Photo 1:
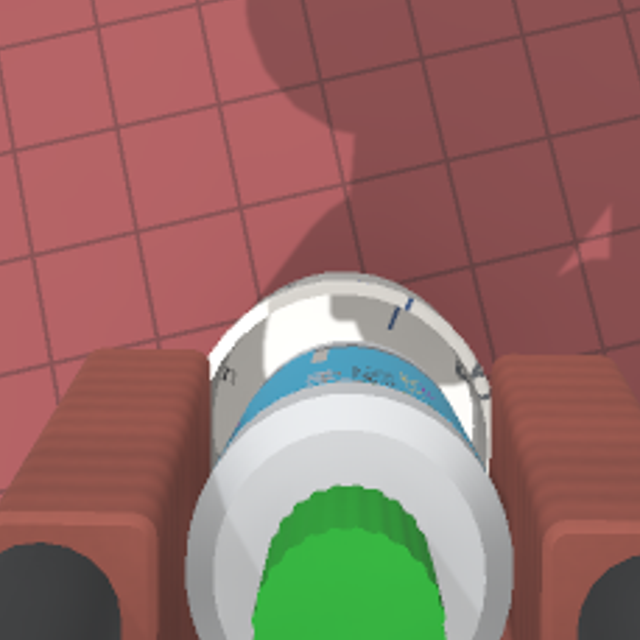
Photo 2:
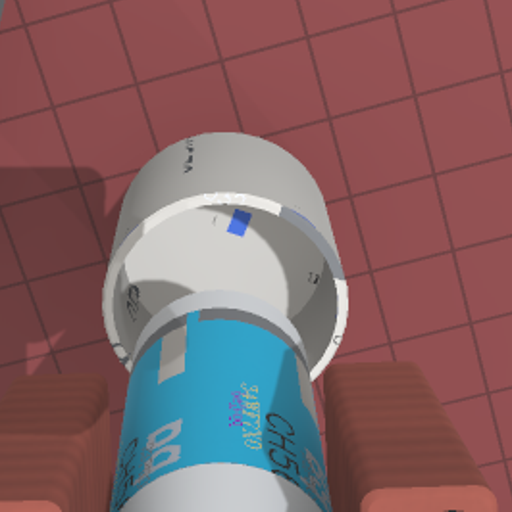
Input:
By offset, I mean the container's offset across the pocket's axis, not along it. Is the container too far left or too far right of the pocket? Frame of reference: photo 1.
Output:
right
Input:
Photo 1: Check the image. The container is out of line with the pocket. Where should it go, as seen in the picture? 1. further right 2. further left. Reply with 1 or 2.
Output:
2
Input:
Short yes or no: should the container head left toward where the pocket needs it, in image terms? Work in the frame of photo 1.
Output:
Yes
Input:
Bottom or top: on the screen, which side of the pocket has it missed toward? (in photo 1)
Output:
top
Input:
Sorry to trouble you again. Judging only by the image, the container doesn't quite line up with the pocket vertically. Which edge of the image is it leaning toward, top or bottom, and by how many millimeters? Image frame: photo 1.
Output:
Top, 0.9 mm
